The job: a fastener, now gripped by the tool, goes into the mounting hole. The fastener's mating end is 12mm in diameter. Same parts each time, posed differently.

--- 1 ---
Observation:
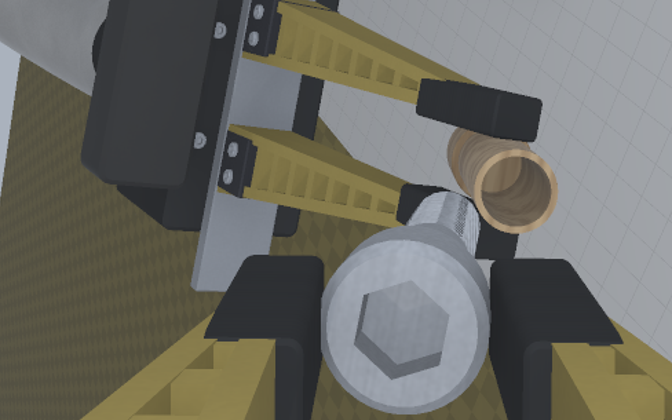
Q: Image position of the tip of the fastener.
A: (446, 224)
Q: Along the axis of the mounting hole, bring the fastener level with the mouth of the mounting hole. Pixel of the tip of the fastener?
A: (443, 213)
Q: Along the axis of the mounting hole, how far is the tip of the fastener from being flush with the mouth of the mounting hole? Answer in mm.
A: Can't tell exactly from nearly end-on: roughly 0 to 20 mm. A look from the side would settle it.

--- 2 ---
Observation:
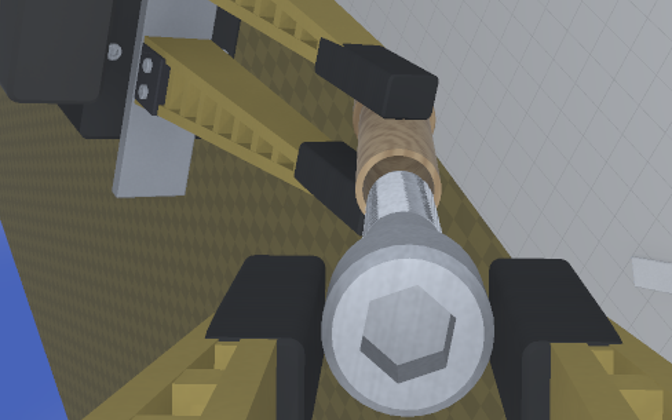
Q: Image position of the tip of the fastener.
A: (400, 202)
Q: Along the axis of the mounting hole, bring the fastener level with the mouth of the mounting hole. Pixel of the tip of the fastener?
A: (399, 190)
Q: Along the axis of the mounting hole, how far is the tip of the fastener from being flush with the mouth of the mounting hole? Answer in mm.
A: 6.0 mm

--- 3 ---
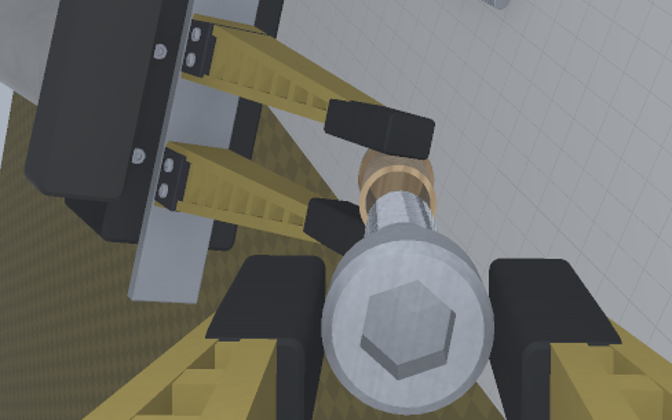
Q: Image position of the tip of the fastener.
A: (399, 223)
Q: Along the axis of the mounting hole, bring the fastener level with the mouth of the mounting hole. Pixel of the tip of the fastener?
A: (398, 203)
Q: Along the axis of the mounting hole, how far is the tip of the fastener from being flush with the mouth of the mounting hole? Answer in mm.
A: Can't tell exactly from nearly end-on: roughly 13 to 35 mm. A look from the side would settle it.

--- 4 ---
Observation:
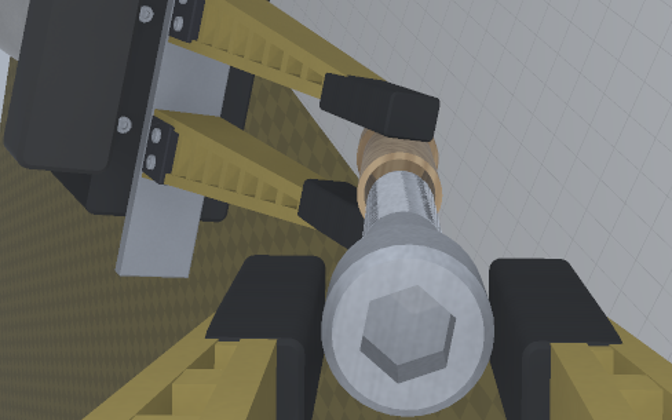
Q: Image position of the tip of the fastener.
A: (400, 202)
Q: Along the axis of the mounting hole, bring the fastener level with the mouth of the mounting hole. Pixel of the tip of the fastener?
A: (399, 194)
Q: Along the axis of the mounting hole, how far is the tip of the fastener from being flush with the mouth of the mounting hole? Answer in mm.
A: Can't tell exactly from nearly end-on: roughly 0 to 16 mm. A look from the side would settle it.

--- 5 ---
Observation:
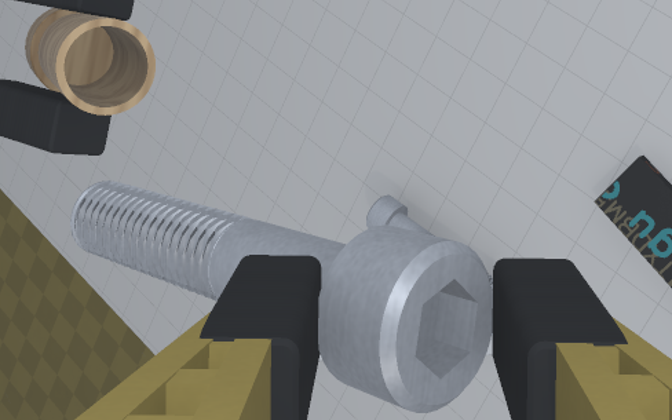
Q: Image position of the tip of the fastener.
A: (102, 216)
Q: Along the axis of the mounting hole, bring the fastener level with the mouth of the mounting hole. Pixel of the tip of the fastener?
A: (99, 211)
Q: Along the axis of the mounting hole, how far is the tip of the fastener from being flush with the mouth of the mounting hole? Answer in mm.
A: Can't tell exactly from nearly end-on: roughly 0 to 12 mm. A look from the side would settle it.

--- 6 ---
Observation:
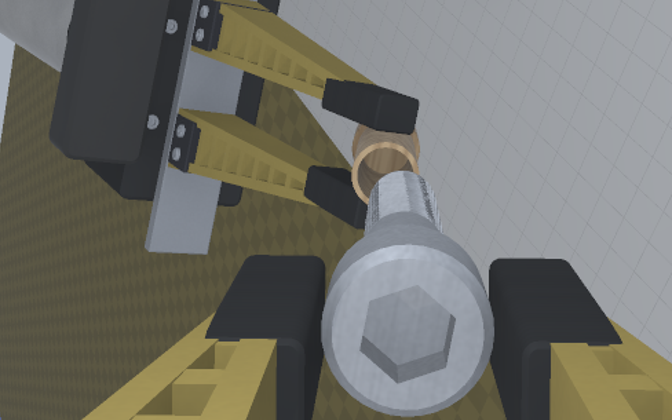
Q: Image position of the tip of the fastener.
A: (402, 202)
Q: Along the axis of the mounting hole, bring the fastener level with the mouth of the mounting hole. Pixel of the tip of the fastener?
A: (398, 155)
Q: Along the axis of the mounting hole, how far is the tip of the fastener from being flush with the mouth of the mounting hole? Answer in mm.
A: Can't tell exactly from nearly end-on: roughly 42 to 67 mm. A look from the side would settle it.

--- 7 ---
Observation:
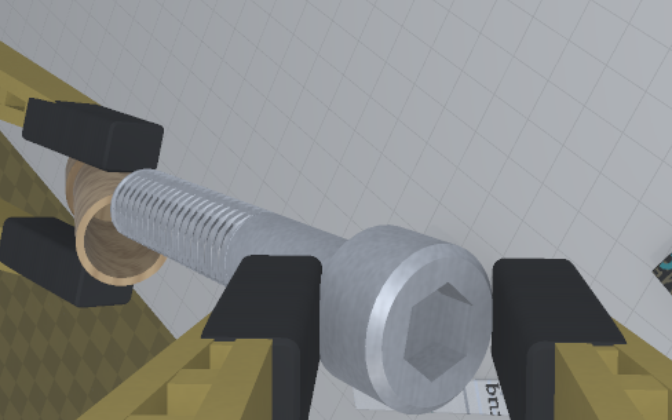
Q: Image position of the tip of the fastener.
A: (142, 203)
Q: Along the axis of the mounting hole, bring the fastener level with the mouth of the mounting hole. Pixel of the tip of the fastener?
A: (140, 197)
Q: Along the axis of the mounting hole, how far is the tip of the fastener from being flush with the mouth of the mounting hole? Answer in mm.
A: Can't tell exactly from nearly end-on: roughly 0 to 13 mm. A look from the side would settle it.

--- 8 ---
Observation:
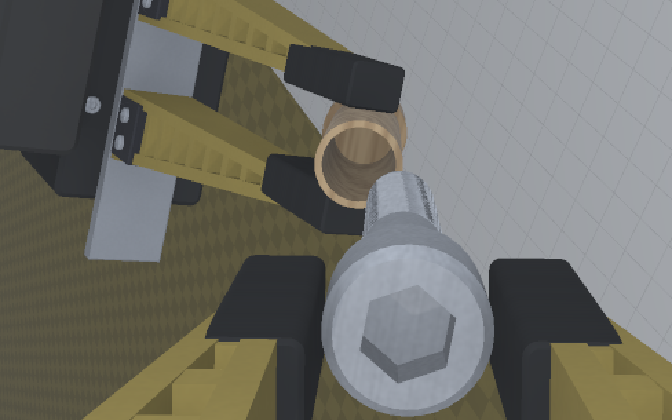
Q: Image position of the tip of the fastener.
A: (400, 202)
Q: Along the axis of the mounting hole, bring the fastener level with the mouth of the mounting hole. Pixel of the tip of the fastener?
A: (400, 201)
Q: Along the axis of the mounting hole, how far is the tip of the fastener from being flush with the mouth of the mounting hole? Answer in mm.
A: Can't tell exactly from nearly end-on: roughly 0 to 9 mm. A look from the side would settle it.
